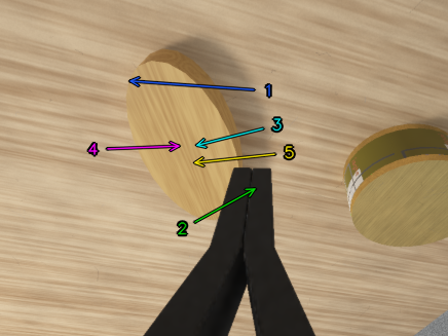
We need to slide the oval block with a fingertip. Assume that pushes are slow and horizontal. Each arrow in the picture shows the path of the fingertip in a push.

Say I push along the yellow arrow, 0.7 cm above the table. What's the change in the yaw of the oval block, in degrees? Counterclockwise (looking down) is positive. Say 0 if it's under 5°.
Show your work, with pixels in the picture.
The push goes from [274, 154] to [195, 162].
In the picture, it goes mostly left.
The center of mass is at [192, 147].
The push's line passes below the center of mass.
Pushing left, below the center of mass, turns it clockwise.
Answer: -17
